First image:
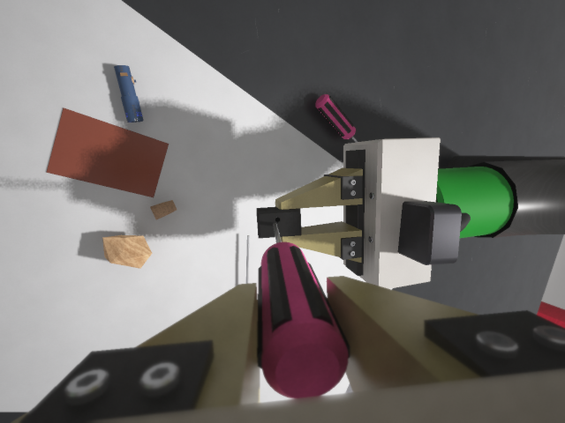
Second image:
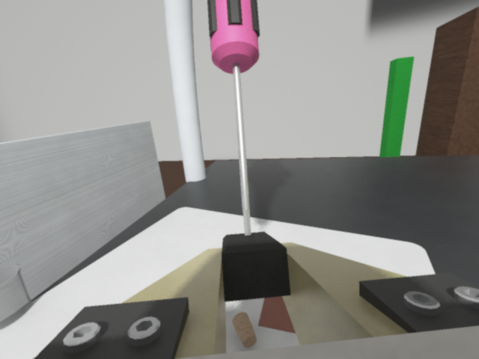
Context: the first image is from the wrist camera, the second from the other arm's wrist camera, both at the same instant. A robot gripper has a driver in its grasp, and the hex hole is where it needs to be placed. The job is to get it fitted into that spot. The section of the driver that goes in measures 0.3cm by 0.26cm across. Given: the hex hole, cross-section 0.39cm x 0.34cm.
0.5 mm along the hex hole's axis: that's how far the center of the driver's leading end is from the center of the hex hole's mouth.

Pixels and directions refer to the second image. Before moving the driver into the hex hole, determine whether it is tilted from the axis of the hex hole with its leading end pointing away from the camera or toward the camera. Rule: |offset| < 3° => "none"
none

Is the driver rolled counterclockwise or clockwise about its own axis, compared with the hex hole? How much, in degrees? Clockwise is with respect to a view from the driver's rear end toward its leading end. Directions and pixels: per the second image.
Hard to tell from this view: probably between 9° counterclockwise and 65° counterclockwise. I'd look again from closer, or from another side.

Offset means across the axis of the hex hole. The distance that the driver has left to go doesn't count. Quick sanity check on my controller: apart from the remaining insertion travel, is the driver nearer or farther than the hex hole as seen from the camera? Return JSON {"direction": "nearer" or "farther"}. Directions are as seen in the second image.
{"direction": "farther"}

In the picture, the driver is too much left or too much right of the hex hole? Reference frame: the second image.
Too much left

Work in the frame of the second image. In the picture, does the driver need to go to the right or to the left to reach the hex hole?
It needs to go to the right.
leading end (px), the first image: (274, 224)
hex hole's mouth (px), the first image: (277, 219)
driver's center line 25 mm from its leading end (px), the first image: (276, 233)
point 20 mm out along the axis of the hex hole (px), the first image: (279, 226)
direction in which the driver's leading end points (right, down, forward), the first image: [-0.08, -0.19, 0.98]
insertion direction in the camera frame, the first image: [-0.08, -0.19, 0.98]
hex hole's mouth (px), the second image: (256, 236)
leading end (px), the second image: (248, 235)
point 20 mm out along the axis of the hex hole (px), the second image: (252, 185)
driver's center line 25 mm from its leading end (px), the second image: (243, 172)
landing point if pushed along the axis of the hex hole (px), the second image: (248, 236)
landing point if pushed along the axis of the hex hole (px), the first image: (274, 224)
